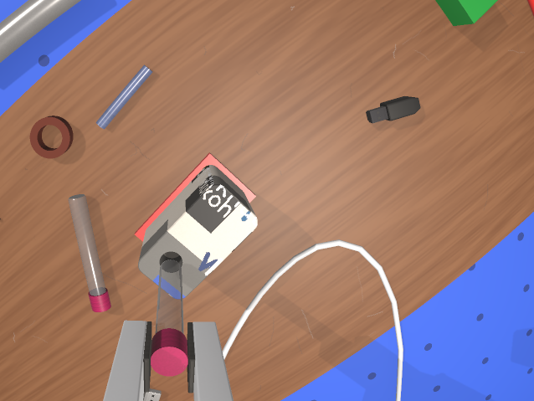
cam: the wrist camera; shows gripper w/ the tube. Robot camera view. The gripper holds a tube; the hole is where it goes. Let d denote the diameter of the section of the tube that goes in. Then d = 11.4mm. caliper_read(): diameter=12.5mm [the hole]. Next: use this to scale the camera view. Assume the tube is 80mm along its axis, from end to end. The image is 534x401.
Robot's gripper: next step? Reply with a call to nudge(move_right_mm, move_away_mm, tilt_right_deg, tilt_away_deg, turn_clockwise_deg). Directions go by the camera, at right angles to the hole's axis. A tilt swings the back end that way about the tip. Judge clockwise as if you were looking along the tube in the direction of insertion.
nudge(0.0, -0.2, -1, -1, 0)
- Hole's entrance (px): [171, 262]
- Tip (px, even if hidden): [170, 268]
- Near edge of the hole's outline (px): [171, 251]
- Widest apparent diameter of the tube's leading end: 20 px
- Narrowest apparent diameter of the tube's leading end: 18 px
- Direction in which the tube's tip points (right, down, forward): [0.00, -0.33, 0.94]
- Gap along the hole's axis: 8.1 mm
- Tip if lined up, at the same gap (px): [170, 268]
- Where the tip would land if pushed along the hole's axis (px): [171, 262]
